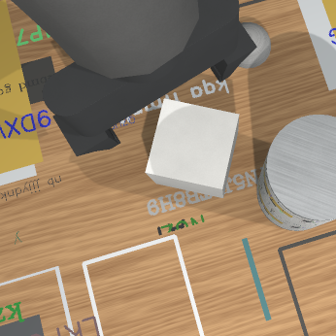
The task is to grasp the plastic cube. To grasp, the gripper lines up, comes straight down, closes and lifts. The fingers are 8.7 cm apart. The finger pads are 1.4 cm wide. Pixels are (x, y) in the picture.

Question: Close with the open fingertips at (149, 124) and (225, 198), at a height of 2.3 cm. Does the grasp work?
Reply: Yes
